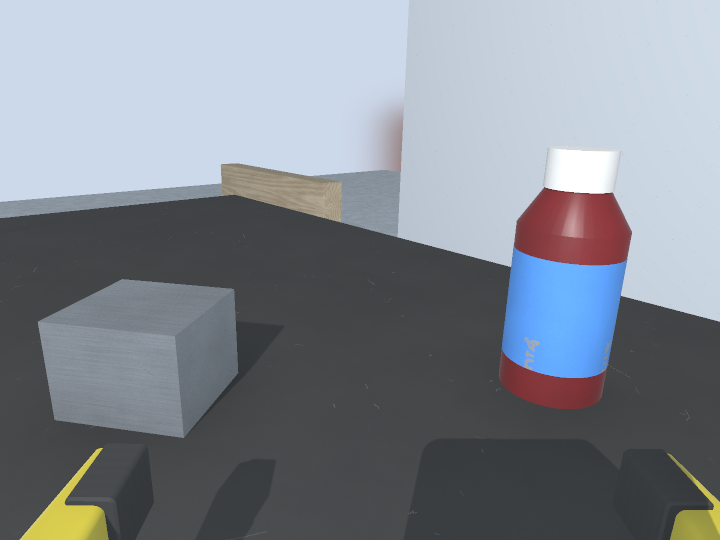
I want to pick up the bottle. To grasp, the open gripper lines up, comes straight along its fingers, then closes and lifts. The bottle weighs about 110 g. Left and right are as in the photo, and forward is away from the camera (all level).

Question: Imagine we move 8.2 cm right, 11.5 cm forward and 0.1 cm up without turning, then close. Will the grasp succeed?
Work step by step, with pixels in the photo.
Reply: Open fingertips: (440, 299) and (678, 303)
Their height above the table: 4.3 cm
Way in: clear.
The fingers overlap it by 1.7 cm from their tips.
Width at the pads: 4.3 cm
Once gripped, the pads press on it about 20° from head-on.
Weight: about 110 g
Center of mass: (562, 289)
The pads can hold that.
Answer: Yes.
